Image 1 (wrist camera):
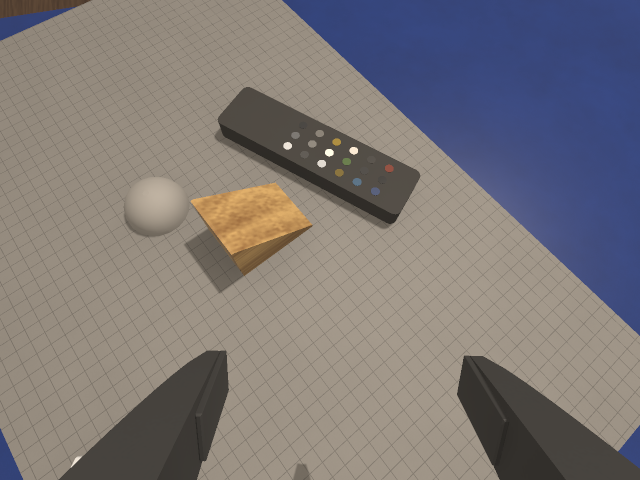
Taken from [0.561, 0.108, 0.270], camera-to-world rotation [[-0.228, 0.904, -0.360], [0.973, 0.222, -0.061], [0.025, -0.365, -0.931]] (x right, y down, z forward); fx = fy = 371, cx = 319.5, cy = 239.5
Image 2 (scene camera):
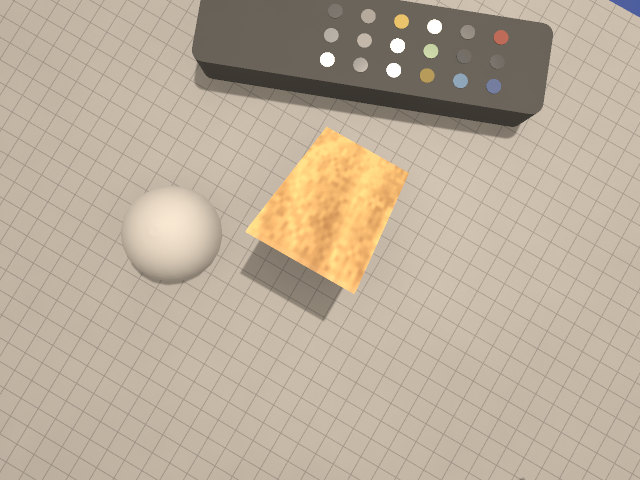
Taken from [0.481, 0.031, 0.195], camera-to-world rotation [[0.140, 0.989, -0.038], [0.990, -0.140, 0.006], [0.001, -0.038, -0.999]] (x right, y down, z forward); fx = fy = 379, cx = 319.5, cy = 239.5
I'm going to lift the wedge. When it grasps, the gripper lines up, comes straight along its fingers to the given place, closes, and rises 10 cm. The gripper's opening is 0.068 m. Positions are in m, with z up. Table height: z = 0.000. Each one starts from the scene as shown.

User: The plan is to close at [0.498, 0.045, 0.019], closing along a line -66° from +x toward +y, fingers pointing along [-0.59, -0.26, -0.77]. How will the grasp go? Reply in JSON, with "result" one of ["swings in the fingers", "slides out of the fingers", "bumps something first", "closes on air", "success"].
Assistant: {"result": "slides out of the fingers"}

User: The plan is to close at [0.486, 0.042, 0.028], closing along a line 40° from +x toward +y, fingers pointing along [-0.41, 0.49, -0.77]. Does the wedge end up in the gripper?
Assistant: No.
